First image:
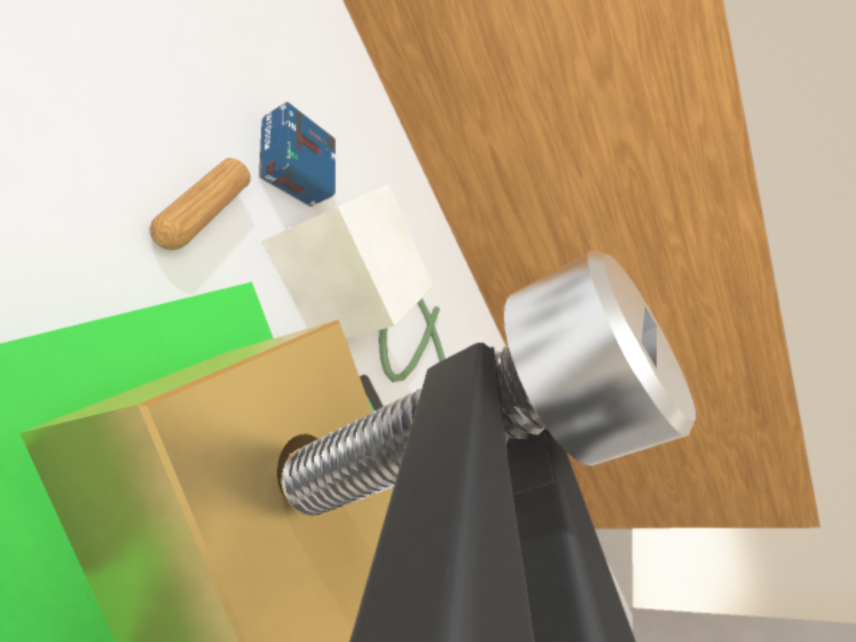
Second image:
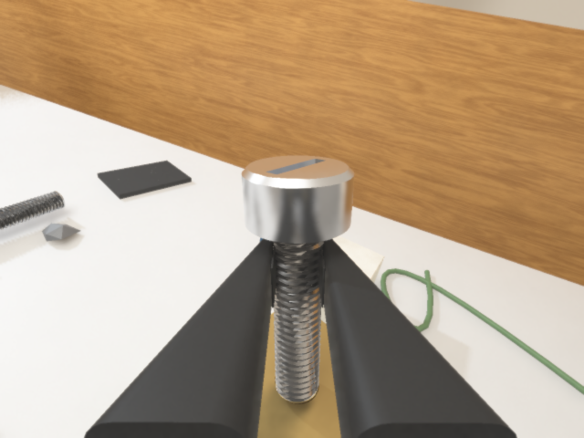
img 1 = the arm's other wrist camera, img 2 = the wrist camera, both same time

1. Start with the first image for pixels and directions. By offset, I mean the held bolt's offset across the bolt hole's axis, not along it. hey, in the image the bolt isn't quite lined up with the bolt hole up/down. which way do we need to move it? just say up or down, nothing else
up

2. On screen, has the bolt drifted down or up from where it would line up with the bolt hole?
Down

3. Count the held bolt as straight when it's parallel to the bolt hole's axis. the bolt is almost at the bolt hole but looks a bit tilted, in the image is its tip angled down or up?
its tip is angled down.

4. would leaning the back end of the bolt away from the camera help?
yes

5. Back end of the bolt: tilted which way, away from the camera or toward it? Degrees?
Toward the camera, 5°

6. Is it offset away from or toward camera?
Toward

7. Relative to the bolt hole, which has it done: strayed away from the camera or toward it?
toward
